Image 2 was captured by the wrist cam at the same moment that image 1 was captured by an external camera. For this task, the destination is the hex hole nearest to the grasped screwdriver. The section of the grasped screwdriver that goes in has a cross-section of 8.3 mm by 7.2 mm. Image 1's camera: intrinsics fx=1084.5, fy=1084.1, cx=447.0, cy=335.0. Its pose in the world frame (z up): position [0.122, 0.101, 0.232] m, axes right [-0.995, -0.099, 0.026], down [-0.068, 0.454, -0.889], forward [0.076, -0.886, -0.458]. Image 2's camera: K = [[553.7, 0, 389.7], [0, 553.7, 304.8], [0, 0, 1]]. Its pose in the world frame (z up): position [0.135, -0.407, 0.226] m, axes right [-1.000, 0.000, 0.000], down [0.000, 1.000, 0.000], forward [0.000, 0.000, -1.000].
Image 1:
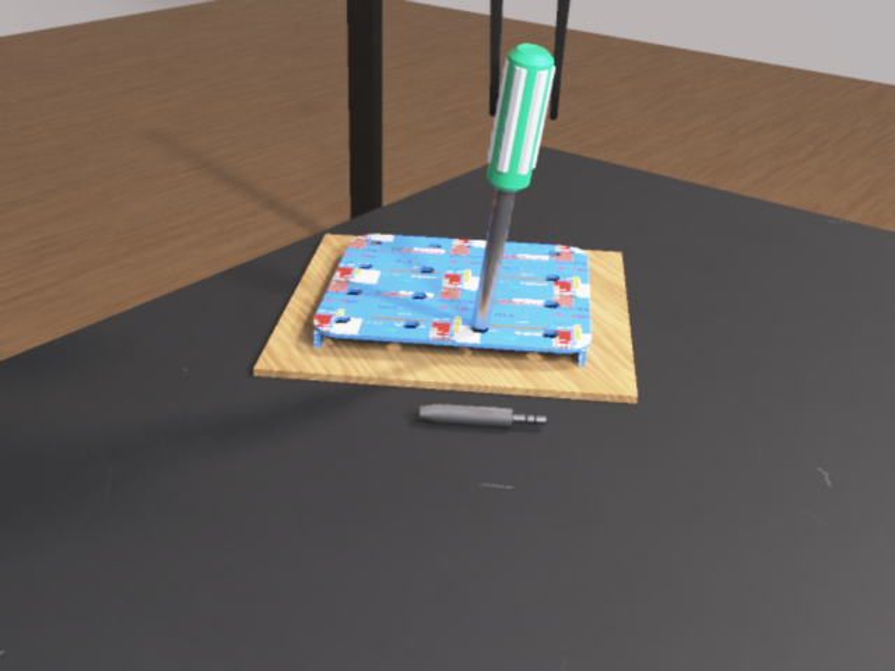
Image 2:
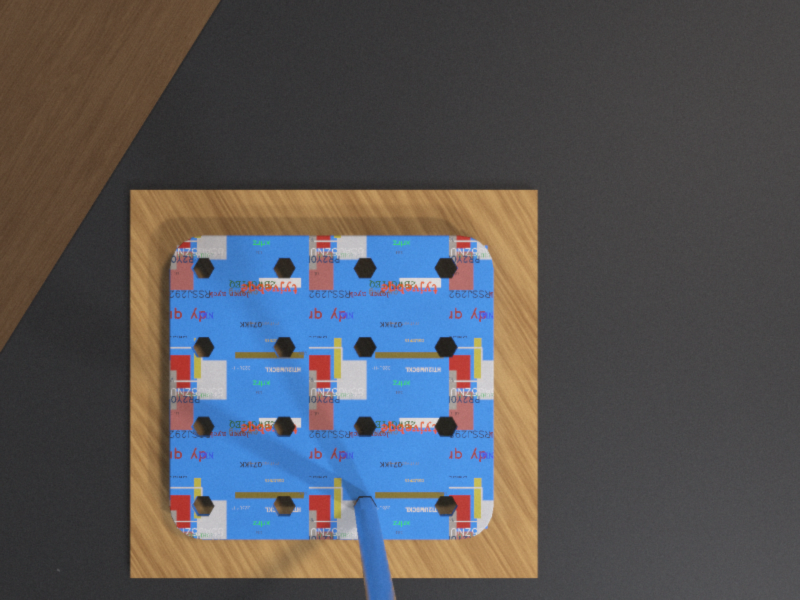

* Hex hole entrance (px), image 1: (479, 329)
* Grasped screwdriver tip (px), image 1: (480, 325)
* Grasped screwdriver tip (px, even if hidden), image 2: (364, 506)
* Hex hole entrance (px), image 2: (365, 506)
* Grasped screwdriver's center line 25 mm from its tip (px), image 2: (370, 540)
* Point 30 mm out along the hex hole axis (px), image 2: (360, 539)
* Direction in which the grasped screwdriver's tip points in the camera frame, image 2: [-0.13, -0.11, 0.99]
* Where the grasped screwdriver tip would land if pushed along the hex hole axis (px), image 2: (365, 504)
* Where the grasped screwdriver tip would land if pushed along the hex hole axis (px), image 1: (479, 328)

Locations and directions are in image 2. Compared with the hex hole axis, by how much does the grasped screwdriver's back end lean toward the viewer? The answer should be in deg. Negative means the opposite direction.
-5.4

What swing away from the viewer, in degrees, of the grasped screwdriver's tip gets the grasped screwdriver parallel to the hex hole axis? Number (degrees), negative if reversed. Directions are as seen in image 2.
5.4

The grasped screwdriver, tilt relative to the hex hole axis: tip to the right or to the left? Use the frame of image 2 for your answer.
Left

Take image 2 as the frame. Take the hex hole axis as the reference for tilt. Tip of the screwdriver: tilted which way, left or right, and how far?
8.0° to the left

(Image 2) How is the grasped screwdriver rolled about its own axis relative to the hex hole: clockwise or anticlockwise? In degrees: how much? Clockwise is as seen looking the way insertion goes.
0.0°

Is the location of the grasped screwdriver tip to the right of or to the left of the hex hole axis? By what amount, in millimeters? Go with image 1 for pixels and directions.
0 mm
